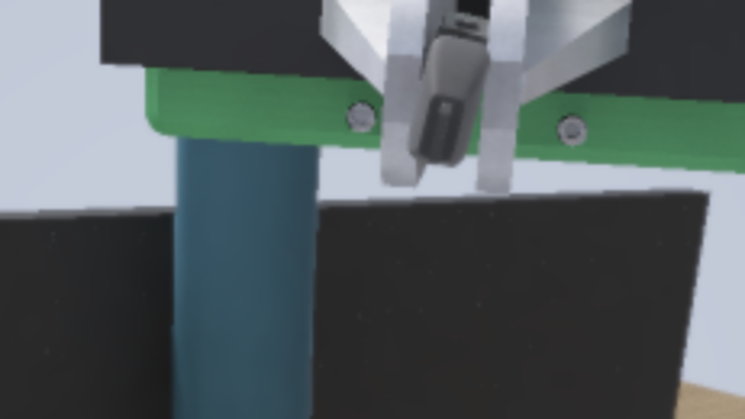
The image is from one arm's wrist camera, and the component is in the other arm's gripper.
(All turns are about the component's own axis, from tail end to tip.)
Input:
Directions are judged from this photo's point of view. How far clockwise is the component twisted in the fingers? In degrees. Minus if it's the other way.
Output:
10
